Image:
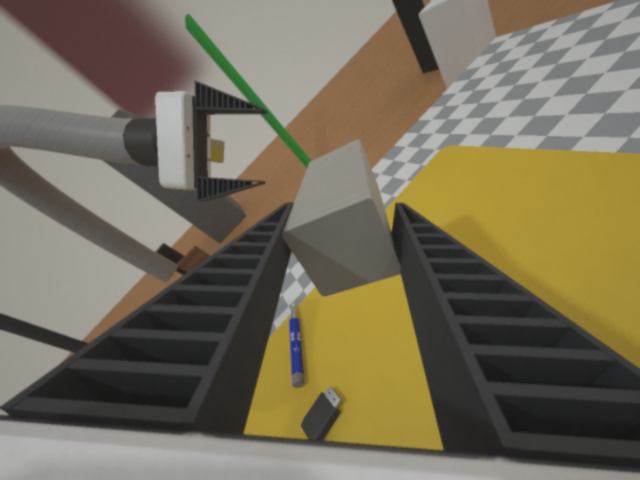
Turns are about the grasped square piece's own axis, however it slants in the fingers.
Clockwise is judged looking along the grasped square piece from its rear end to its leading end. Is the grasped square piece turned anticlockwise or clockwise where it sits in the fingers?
Anticlockwise

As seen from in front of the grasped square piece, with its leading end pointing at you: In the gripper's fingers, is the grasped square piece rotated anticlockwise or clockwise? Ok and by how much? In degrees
Clockwise, 24°
